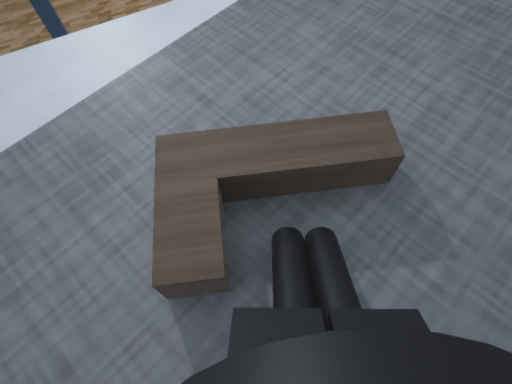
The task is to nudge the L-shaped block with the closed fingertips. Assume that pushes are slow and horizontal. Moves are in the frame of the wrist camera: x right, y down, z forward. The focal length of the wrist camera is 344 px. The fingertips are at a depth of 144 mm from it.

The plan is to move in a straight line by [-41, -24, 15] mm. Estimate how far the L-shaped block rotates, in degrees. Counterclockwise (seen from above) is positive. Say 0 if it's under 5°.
-19
